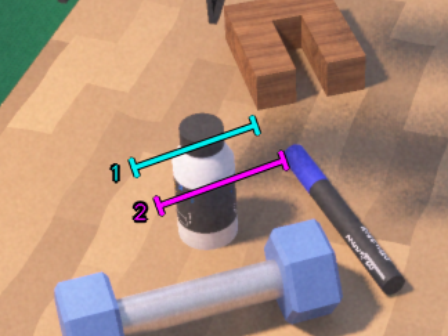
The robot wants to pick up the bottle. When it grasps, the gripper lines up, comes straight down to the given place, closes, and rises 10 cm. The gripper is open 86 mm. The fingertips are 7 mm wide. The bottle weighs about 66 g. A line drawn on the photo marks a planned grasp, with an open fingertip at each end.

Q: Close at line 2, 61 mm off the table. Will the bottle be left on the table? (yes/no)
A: yes
